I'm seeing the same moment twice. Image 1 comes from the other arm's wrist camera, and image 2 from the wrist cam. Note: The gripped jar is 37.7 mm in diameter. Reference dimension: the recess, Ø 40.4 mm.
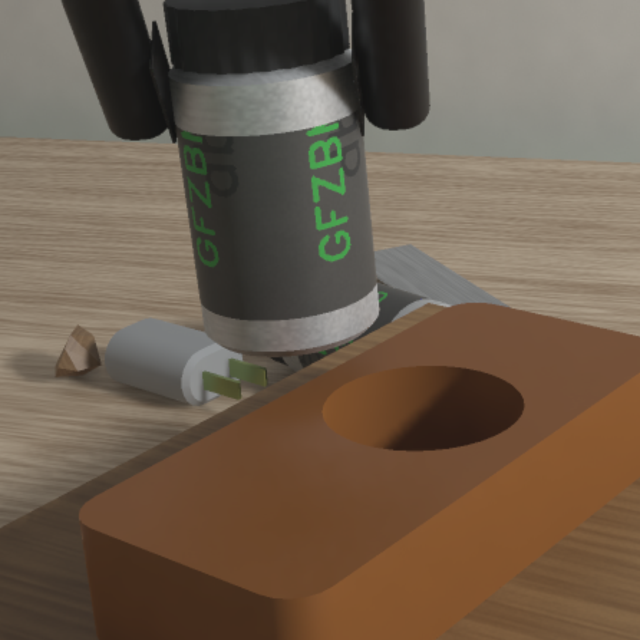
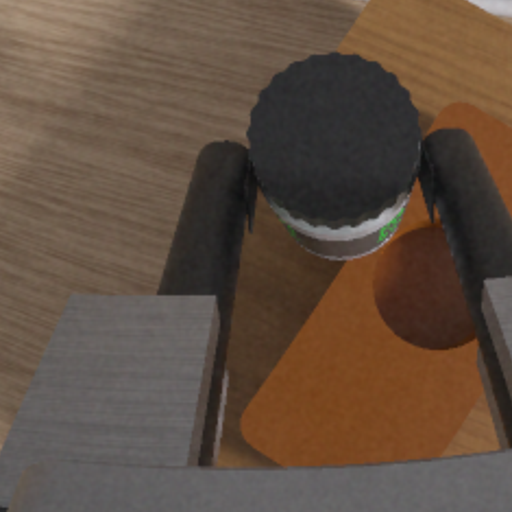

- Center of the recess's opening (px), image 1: (423, 405)
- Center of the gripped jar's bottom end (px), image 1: (292, 326)
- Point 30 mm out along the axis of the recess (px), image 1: (417, 264)
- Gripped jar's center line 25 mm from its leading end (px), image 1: (279, 215)
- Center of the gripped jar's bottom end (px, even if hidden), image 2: (341, 197)
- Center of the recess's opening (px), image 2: (440, 283)
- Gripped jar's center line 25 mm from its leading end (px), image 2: (339, 180)
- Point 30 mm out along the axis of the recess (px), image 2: (456, 275)
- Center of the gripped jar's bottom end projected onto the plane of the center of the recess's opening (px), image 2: (341, 201)
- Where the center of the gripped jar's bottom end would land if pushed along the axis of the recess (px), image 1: (295, 357)
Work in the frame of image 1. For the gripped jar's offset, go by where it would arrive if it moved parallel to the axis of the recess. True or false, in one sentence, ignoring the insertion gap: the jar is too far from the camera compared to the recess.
True, it is too far from the camera.
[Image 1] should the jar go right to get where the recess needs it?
yes
